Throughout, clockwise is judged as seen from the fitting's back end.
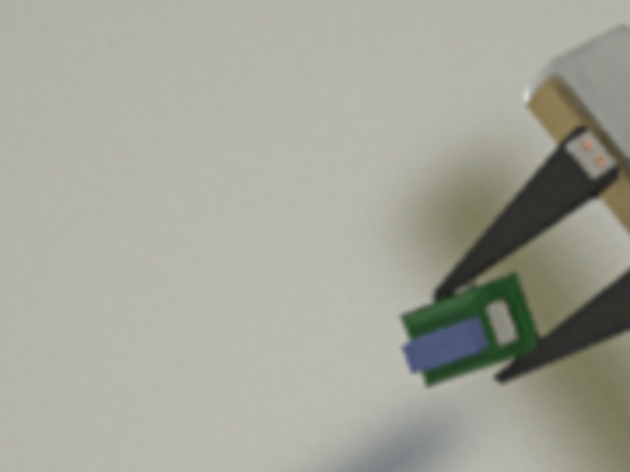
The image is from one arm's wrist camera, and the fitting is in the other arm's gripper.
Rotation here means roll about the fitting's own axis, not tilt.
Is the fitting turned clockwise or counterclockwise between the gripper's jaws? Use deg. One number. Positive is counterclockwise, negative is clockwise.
+18.8

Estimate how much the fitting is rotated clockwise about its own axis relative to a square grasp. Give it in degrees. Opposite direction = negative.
-18.8
